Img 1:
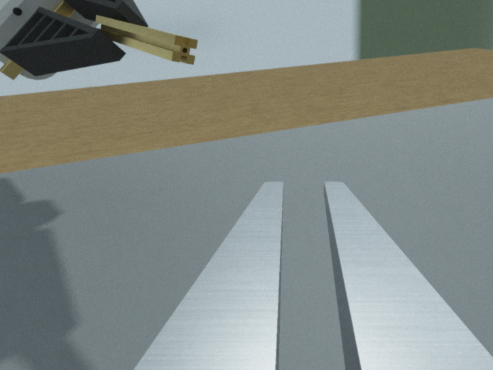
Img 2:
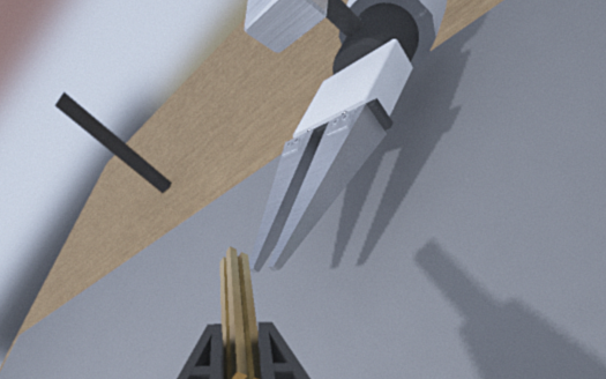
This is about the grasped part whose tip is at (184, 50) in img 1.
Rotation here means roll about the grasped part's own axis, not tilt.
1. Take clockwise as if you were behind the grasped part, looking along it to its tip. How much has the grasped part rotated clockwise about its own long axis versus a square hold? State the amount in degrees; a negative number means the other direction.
31
